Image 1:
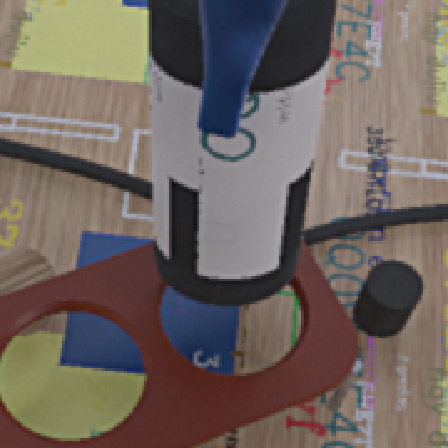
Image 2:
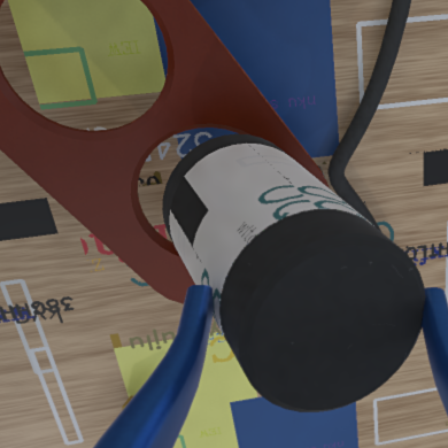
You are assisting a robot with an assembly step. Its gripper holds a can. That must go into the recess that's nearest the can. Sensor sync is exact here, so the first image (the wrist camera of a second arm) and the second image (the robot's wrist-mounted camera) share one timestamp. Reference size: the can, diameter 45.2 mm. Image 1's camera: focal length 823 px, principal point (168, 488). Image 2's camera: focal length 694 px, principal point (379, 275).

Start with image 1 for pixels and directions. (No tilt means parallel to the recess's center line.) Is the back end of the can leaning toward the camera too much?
No
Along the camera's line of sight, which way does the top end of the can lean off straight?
Away from the camera
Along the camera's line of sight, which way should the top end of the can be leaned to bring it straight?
Toward the camera
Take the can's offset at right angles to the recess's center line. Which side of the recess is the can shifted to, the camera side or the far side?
The far side, 7 mm.
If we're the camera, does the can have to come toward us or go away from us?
toward us
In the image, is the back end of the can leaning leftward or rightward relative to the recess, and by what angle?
Leftward, 5°
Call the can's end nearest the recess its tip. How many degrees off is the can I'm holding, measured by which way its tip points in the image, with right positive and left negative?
5°
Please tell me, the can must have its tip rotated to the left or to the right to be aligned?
To the left.
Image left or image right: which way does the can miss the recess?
Image left
